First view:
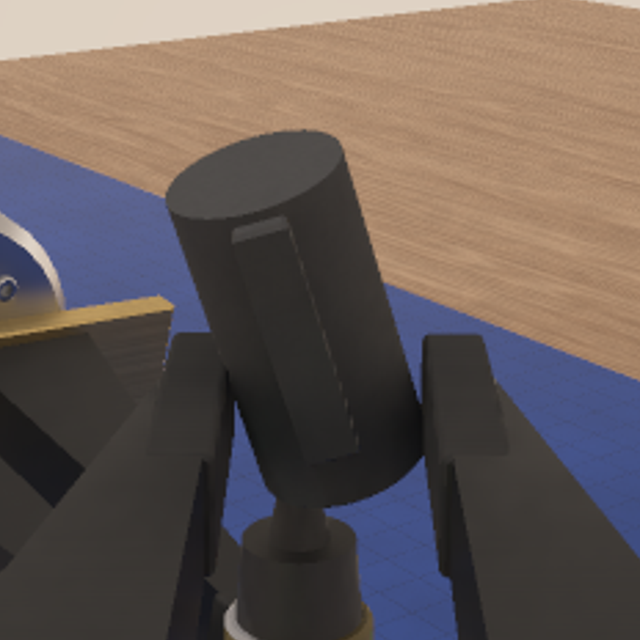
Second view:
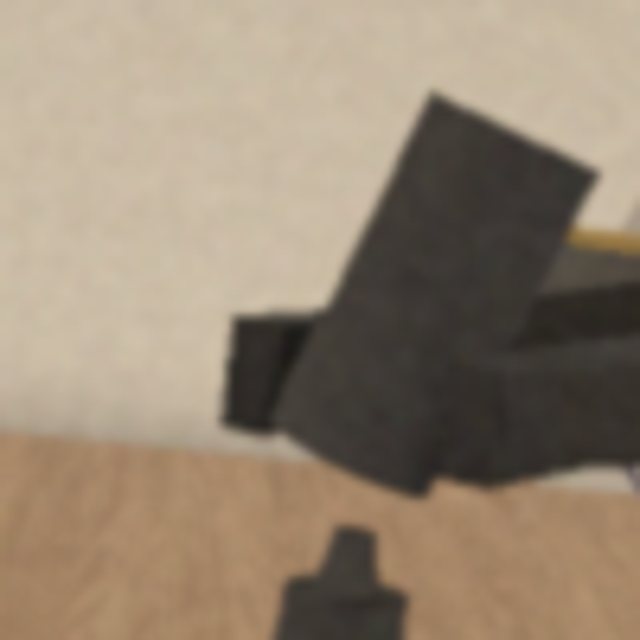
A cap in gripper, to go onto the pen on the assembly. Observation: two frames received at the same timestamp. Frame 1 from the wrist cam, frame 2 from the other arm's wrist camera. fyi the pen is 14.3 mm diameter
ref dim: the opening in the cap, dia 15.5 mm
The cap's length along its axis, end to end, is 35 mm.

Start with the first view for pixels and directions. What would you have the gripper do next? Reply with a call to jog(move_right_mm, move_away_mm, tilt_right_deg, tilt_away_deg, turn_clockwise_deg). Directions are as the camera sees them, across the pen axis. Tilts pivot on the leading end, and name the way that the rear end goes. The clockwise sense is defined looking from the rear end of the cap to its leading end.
jog(-5.1, 5.2, 16, 11, 0)
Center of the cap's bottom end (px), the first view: (345, 455)
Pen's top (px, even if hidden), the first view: (298, 485)
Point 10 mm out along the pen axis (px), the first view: (298, 400)
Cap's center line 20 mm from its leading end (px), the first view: (294, 298)
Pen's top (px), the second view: (354, 530)
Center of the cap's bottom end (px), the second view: (349, 458)
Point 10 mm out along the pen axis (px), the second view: (369, 431)
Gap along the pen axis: 5.8 mm
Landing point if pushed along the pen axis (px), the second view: (341, 513)
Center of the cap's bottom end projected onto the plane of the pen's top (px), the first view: (345, 505)
